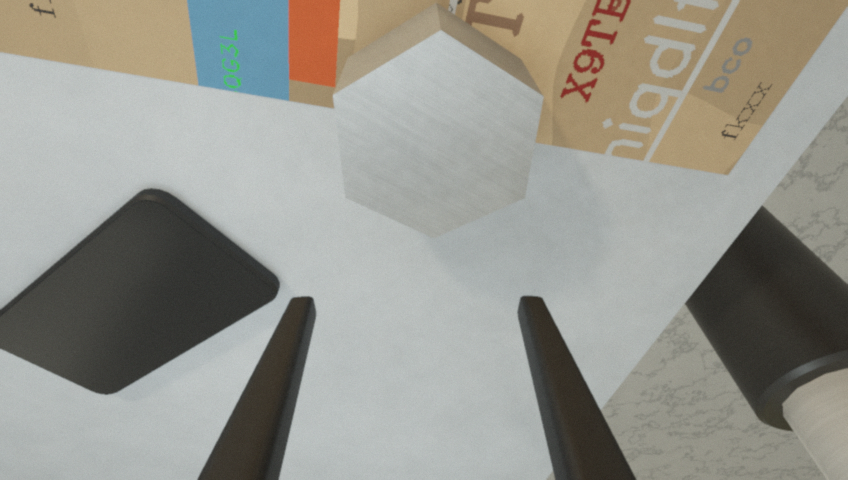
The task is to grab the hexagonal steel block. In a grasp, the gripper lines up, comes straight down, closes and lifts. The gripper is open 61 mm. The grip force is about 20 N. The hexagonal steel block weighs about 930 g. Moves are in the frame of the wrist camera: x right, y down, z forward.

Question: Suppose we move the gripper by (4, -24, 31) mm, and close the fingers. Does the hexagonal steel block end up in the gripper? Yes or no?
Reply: No

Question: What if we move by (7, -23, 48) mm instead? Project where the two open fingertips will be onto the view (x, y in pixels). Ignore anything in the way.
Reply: (361, 232) and (510, 232)

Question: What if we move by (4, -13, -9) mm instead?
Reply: (322, 264) and (541, 264)

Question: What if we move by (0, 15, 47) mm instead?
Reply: (344, 325) and (494, 324)

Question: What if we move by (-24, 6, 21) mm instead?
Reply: (261, 315) and (437, 314)
